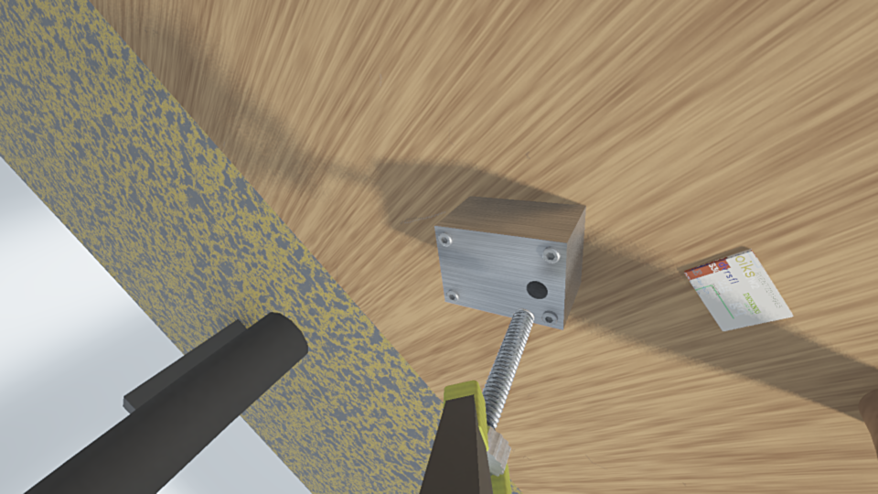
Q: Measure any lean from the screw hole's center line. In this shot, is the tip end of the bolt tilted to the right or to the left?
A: It's tilted to the left.
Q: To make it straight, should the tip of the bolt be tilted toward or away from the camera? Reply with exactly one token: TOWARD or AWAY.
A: AWAY
